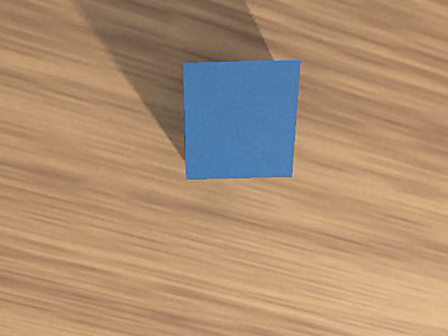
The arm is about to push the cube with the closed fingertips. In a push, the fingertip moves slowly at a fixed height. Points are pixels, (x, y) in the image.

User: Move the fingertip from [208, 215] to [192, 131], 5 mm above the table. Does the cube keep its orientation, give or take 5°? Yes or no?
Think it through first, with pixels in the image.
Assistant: In the image, it goes mostly up.
The center of mass is at [233, 118]. Projected to the push's height, it's at [229, 116].
The push's line passes left of the center of mass.
Pushing up, left of the center of mass, turns it clockwise.
Answer: No
